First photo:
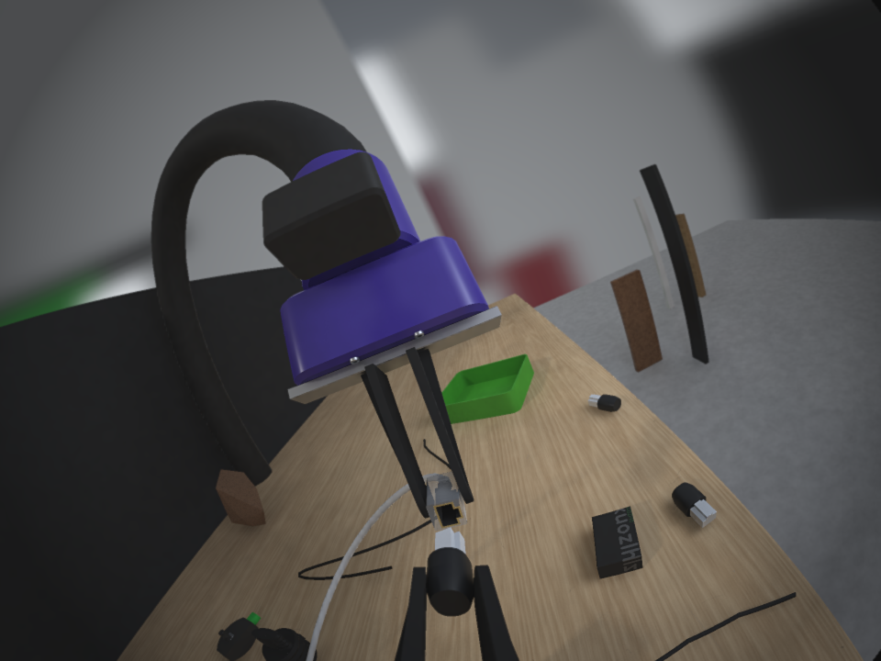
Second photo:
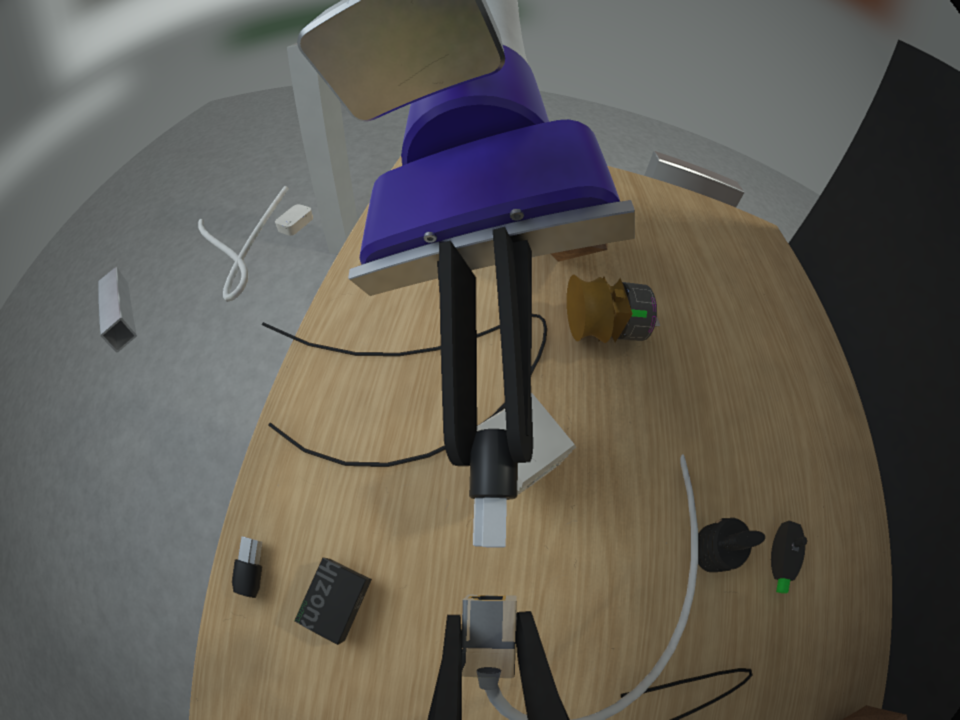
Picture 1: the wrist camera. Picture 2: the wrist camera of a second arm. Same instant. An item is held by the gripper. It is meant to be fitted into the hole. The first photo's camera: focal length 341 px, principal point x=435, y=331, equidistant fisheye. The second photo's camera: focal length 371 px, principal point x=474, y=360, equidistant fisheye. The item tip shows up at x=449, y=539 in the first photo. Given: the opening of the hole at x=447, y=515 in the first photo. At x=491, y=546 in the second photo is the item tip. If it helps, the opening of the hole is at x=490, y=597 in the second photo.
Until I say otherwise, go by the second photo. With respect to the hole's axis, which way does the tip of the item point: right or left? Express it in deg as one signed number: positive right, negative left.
-1
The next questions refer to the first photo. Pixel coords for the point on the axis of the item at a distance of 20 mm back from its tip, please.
x=449, y=572
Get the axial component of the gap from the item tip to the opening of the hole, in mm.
16.4
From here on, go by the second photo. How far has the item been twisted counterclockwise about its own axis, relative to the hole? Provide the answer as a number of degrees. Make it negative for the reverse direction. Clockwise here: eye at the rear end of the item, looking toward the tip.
10
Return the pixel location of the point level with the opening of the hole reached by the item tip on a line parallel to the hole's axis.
x=490, y=597
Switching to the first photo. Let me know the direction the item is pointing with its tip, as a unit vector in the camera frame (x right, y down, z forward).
[0.02, -0.06, 1.00]
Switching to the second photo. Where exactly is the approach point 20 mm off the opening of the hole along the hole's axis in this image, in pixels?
x=492, y=534
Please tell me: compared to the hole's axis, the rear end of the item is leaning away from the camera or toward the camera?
Toward
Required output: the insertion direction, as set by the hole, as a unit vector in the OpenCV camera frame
[-0.03, 0.87, -0.50]
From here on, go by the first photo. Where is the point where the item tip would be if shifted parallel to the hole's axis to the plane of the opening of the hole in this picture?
x=447, y=515
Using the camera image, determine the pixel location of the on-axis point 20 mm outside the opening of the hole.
x=449, y=545
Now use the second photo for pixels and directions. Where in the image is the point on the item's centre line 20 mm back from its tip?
x=493, y=482
